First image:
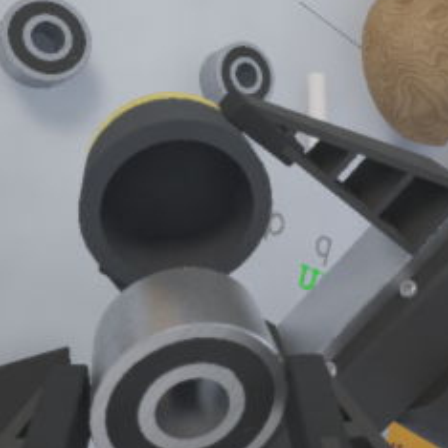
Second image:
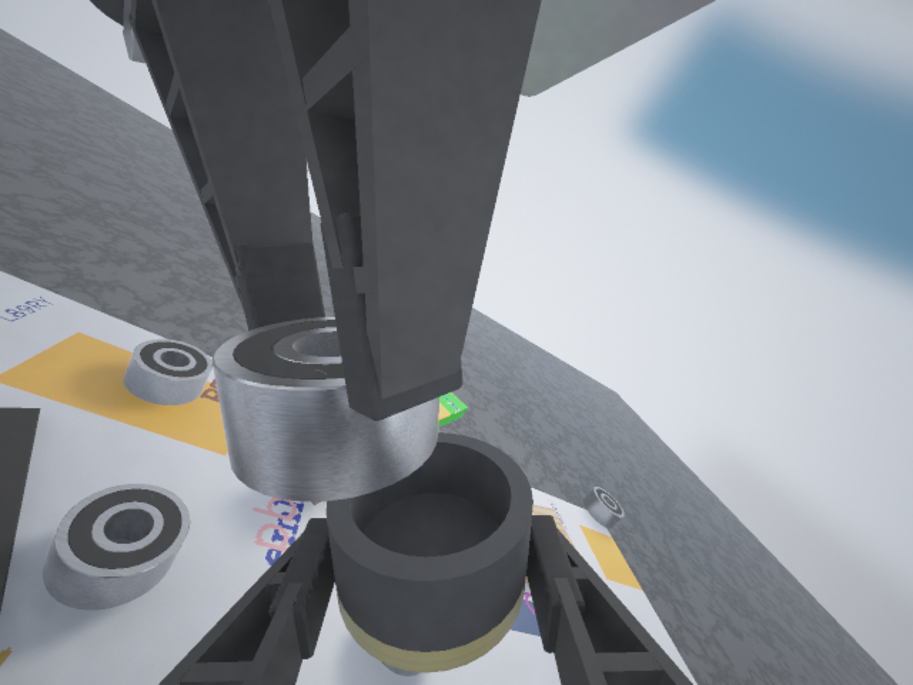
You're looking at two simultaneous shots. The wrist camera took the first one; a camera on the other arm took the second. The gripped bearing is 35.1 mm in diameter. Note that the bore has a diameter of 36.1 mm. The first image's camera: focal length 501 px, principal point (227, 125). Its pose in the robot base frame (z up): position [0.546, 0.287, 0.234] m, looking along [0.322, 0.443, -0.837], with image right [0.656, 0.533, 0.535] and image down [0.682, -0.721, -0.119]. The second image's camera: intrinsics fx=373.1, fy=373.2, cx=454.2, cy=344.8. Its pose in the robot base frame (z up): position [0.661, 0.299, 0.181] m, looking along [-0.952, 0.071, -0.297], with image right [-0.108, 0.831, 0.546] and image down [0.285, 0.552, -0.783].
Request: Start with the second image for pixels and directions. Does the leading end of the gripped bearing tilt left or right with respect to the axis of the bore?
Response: left
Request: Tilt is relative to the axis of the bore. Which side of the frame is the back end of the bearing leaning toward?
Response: Right
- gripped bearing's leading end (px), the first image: (180, 341)
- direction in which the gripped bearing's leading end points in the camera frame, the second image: [-0.05, 0.95, 0.32]
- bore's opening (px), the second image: (431, 487)
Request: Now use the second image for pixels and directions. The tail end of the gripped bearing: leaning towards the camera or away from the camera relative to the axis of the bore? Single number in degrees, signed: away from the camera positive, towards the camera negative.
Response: 0
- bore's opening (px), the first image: (179, 211)
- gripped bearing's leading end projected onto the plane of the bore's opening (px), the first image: (170, 279)
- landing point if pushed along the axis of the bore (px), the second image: (351, 524)
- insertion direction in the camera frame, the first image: [-0.20, -0.32, 0.93]
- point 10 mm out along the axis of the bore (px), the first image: (184, 233)
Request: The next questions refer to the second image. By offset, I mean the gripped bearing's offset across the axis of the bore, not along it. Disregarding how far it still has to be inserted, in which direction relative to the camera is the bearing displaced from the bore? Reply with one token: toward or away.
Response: toward
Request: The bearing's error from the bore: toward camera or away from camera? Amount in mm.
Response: Toward camera, 7.5 mm.
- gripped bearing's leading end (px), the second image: (341, 432)
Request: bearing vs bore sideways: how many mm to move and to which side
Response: 17.2 mm, right
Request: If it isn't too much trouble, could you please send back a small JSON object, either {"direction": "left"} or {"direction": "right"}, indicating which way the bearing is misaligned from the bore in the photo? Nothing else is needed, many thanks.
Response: {"direction": "left"}
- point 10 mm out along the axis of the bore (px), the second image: (430, 450)
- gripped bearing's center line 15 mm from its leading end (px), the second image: (336, 354)
